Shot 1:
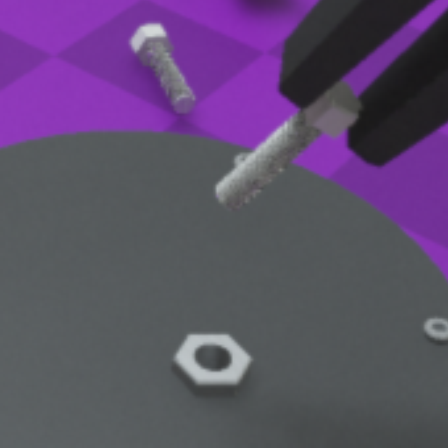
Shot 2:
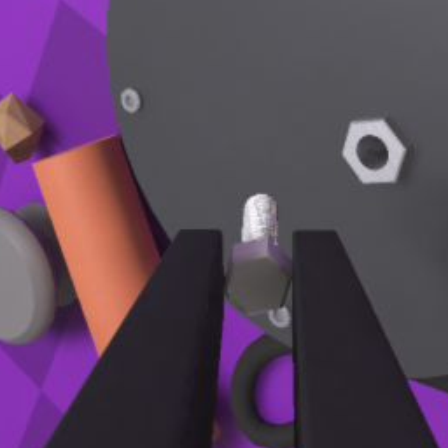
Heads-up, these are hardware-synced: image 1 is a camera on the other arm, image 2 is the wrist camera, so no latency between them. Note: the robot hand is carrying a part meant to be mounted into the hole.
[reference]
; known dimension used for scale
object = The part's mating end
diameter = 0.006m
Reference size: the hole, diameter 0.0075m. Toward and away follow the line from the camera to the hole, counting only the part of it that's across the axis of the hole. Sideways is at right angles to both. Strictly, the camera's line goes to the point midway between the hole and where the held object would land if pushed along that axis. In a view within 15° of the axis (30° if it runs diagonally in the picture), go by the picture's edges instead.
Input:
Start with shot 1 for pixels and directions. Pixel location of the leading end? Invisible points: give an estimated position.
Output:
(227, 198)

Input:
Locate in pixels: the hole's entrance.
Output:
(212, 357)

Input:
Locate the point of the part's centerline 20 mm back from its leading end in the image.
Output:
(300, 131)

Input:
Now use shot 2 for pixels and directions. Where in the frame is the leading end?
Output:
(261, 209)

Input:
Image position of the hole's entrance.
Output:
(372, 152)

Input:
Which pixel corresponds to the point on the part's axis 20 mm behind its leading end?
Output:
(259, 254)

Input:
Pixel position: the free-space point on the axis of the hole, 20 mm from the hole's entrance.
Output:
(320, 181)

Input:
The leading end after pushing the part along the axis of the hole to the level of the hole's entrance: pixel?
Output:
(366, 151)

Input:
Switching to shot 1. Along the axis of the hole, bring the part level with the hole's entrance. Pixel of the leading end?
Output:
(206, 356)

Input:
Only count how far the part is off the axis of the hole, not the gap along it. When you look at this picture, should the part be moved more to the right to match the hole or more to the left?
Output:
right

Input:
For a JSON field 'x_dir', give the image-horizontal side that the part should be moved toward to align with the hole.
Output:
right

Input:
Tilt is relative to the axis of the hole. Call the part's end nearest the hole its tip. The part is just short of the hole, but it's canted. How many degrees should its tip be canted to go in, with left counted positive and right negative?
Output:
-34°

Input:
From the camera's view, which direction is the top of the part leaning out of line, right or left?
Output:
Right
